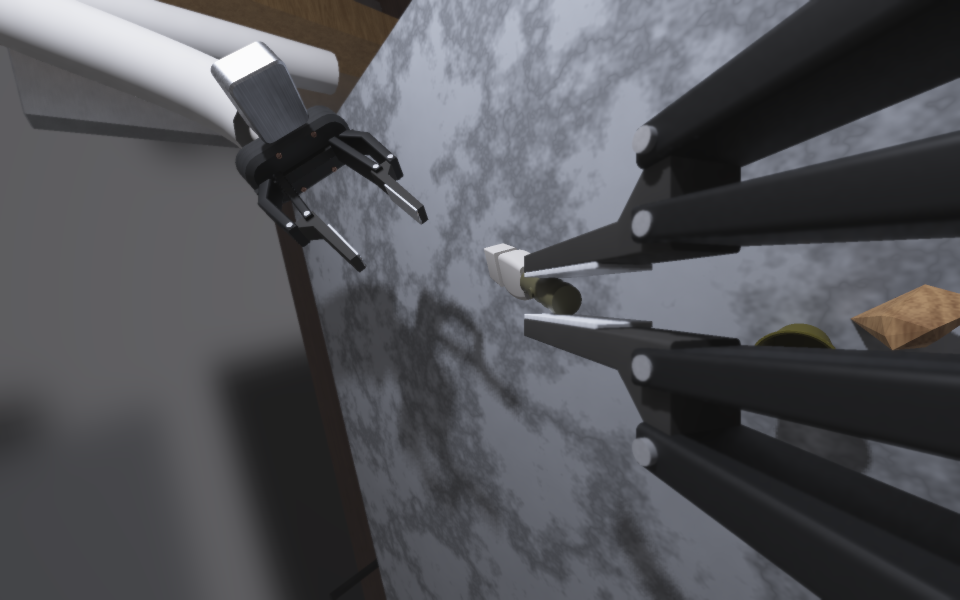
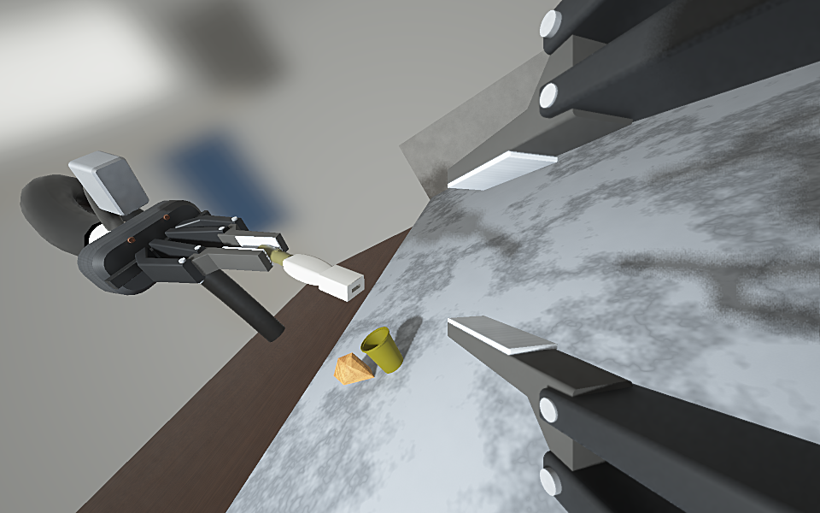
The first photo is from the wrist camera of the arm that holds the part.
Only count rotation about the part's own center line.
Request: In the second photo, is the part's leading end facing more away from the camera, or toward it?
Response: Toward
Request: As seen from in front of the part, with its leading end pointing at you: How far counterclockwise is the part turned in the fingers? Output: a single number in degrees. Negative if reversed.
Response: -16
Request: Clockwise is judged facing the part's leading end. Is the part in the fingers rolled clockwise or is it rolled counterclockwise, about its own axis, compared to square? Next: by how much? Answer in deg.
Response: Clockwise, 16°
